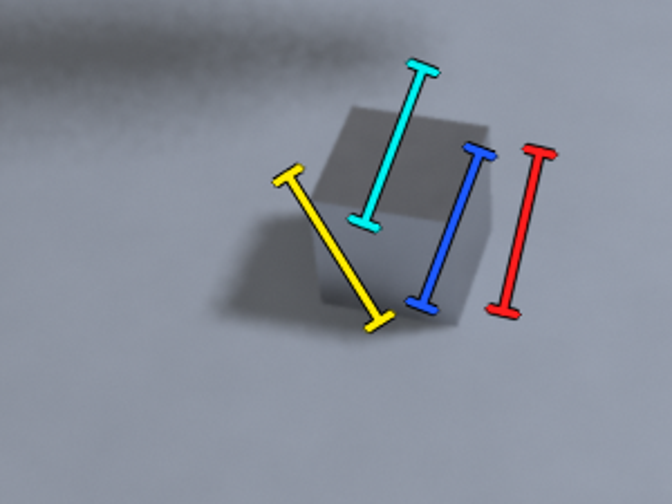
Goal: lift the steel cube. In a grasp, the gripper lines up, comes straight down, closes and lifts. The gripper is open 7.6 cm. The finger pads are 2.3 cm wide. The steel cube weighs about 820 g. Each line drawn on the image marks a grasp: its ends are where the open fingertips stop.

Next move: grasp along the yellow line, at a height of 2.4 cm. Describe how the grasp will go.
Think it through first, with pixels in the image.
Open fingertips: (288, 175) and (379, 321)
Way in: clear.
The fingers overlap it by 2.3 cm from their tips.
They meet a corner or a slope.
That's too steep for friction to hold.
Answer: It slips out as the fingers close.
